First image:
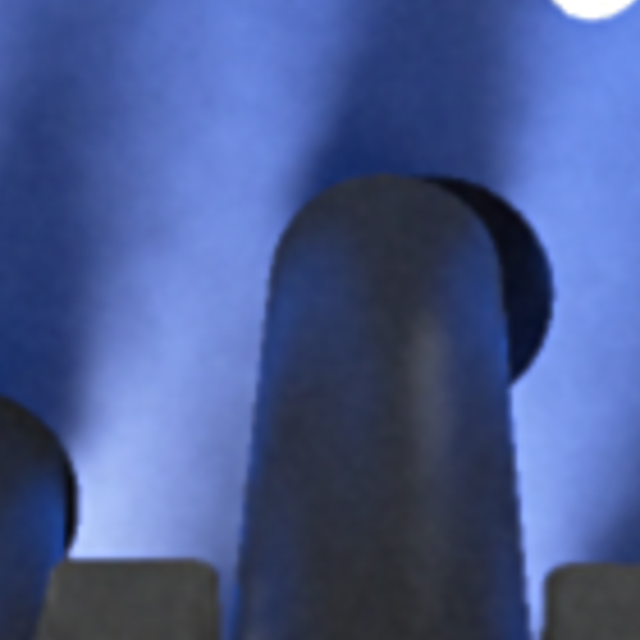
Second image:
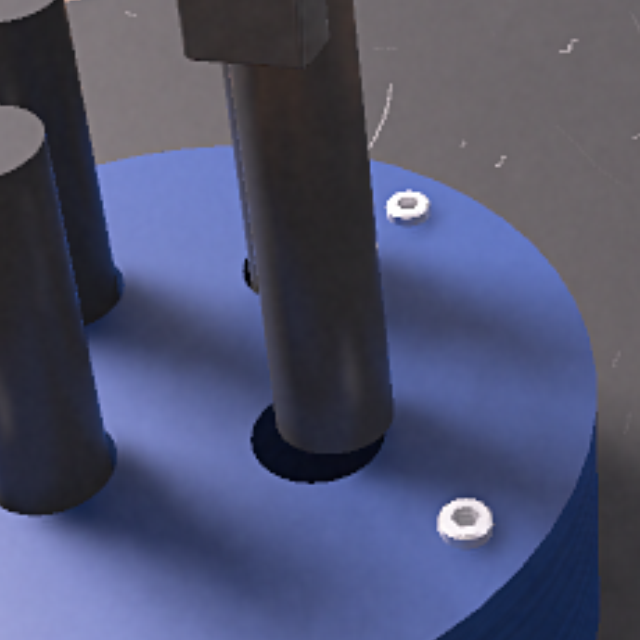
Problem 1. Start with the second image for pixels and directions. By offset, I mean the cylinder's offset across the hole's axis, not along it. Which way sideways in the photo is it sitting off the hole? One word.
right
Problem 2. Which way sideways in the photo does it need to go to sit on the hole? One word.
left
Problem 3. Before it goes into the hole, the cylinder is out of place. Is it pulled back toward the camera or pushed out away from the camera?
Pushed out
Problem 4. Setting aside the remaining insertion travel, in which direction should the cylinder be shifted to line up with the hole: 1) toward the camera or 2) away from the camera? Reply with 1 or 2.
1
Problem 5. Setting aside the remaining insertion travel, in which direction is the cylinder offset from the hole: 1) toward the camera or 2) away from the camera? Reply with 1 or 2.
2
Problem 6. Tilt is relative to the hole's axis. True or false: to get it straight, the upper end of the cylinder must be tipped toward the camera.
True
